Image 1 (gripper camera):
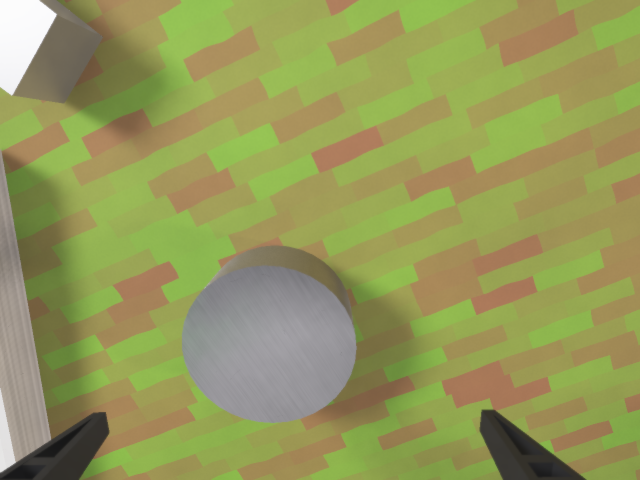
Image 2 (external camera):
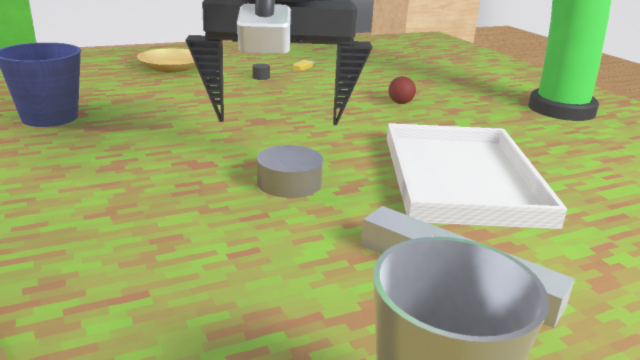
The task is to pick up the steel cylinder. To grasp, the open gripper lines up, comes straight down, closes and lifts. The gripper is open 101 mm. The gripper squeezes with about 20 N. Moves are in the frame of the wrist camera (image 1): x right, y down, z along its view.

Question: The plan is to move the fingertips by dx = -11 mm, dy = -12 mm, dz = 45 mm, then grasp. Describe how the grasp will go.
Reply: It's held firmly, and lifts cleanly.

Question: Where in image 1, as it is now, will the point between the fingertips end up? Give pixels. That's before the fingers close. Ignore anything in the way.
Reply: (271, 334)

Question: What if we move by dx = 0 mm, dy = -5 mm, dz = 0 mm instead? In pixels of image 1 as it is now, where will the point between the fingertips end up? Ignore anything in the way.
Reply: (292, 403)

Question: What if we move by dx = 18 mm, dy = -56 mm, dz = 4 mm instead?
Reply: (357, 215)

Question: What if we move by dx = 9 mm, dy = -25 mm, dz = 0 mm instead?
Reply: (325, 329)

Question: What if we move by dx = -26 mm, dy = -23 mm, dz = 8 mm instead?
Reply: (205, 329)
